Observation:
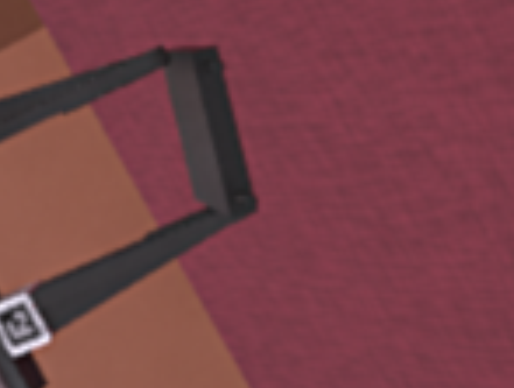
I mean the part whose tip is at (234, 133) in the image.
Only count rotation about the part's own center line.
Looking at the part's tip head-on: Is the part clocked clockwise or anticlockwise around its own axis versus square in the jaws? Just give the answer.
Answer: Clockwise
